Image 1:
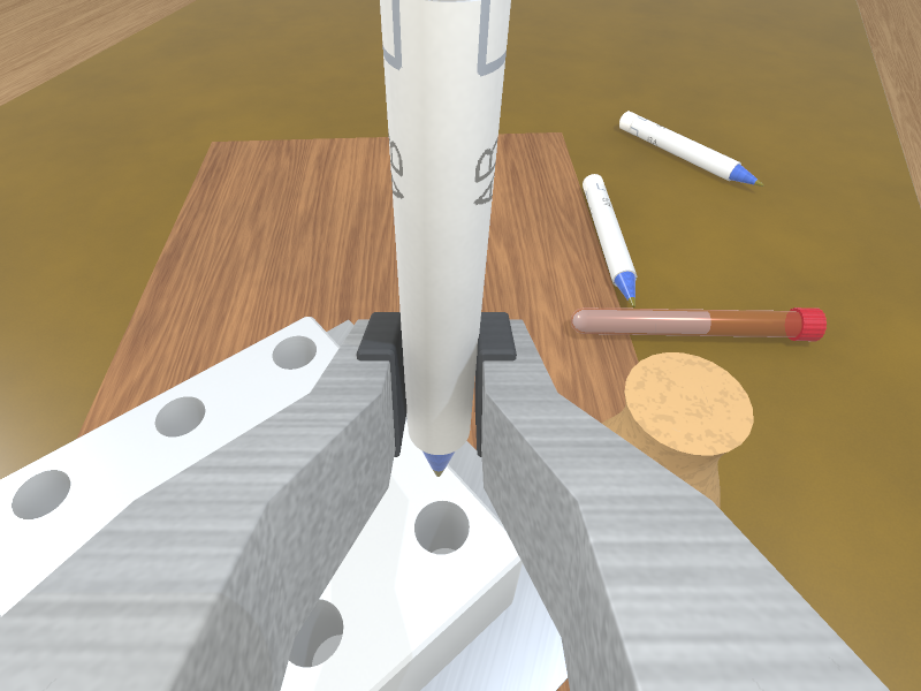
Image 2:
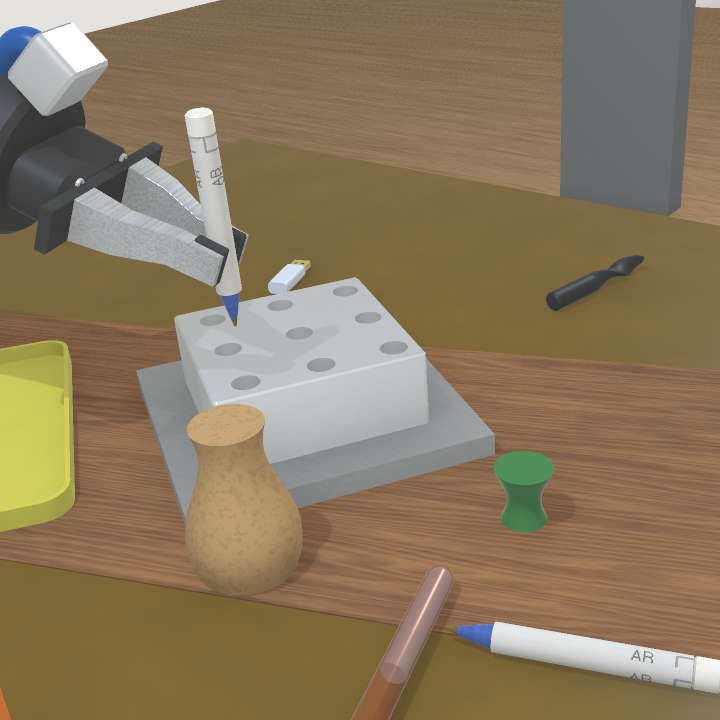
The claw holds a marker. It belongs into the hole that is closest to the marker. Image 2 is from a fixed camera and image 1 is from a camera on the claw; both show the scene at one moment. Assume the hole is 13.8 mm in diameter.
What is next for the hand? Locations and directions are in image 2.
It's lined up and straight, so slide it straight in.
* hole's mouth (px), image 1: [441, 526]
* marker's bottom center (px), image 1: [438, 474]
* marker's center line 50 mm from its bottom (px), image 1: [440, 305]
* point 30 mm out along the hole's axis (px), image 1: [438, 470]
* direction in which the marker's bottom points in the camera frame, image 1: [-0.04, 0.65, 0.76]
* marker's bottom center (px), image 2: [235, 325]
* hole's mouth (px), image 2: [245, 382]
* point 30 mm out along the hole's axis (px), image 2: [236, 325]
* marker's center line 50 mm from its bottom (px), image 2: [217, 224]
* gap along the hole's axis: 0.030 m
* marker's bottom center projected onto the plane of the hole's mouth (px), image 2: [244, 382]
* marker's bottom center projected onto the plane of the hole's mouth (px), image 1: [442, 529]
